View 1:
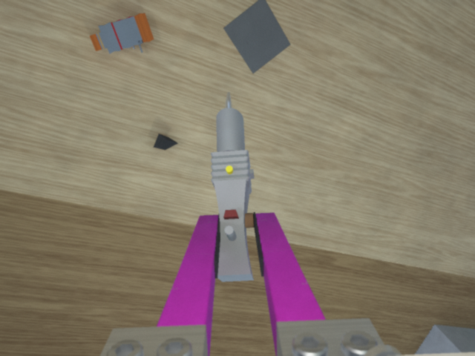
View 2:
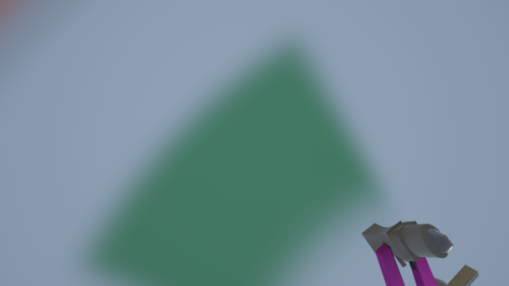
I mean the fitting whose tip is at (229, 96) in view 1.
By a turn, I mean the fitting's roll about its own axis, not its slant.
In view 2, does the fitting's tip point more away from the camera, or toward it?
toward
